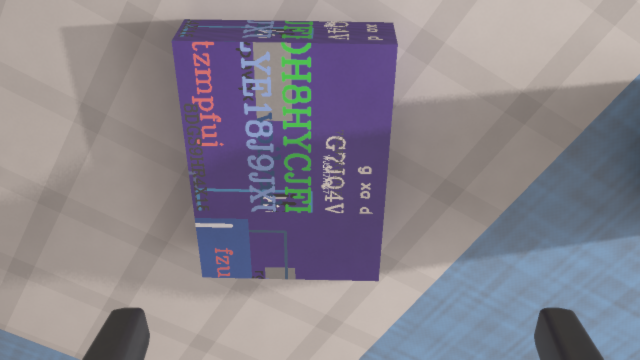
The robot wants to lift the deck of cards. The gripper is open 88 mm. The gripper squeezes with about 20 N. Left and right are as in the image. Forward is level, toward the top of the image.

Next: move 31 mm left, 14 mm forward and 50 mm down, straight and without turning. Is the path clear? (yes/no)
yes

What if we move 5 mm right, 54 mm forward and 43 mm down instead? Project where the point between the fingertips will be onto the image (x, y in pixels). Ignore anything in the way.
[363, 23]

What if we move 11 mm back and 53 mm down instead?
[338, 217]
